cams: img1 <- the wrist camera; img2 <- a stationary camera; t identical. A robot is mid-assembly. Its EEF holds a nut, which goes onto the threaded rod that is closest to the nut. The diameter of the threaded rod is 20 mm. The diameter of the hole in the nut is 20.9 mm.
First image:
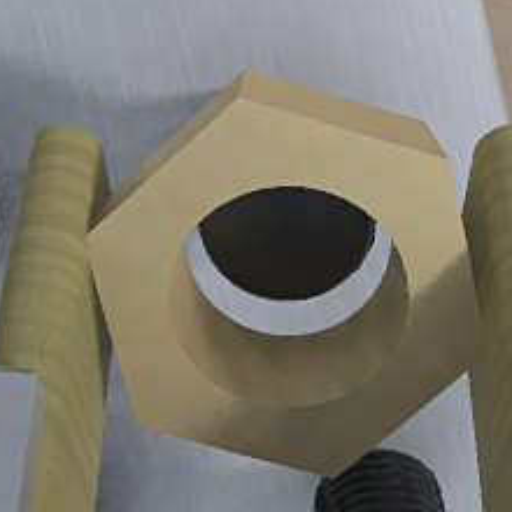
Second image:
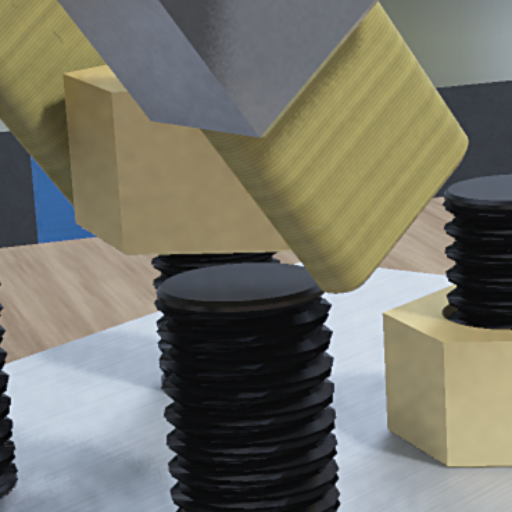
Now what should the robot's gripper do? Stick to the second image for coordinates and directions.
It's lined up and straight, so slide it straight on.
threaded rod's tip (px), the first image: [286, 221]
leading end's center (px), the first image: [288, 241]
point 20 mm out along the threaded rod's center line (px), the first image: [286, 284]
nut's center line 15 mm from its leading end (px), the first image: [288, 293]
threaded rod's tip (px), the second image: [242, 281]
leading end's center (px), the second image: [238, 221]
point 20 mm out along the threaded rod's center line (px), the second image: [230, 102]
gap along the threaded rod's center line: 6.9 mm
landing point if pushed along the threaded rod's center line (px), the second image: [242, 281]
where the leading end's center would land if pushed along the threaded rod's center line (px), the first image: [288, 222]
